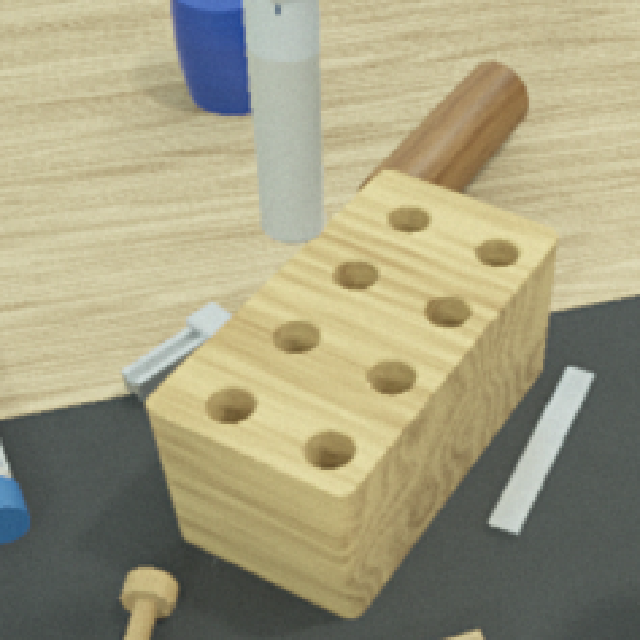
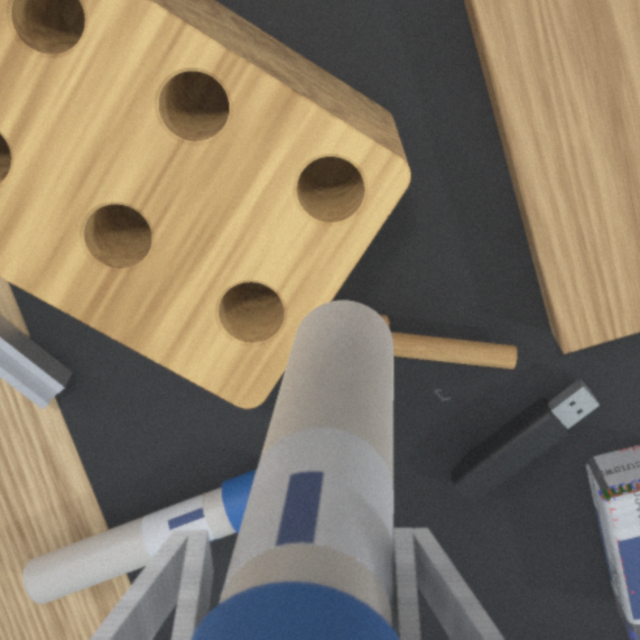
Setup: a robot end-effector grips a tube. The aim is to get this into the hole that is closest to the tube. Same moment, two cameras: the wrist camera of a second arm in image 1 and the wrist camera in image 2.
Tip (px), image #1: (293, 227)
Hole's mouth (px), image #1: (329, 448)
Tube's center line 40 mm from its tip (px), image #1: (283, 46)
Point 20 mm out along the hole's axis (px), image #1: (324, 396)
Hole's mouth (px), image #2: (330, 190)
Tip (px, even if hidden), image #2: (343, 344)
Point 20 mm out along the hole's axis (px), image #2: (330, 216)
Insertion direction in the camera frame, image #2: [-0.03, -0.33, 0.95]
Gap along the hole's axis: 74.1 mm
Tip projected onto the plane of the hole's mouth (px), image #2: (340, 205)
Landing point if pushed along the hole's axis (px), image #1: (317, 454)

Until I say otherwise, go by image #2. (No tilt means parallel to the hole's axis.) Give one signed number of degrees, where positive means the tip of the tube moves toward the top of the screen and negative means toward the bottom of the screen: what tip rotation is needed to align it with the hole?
2

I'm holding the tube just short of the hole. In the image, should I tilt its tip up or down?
Up

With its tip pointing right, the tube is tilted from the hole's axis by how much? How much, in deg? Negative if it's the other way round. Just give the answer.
3

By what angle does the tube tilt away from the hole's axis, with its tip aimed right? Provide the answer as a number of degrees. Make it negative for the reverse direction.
3

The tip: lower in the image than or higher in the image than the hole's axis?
Lower

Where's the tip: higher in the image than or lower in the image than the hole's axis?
Lower
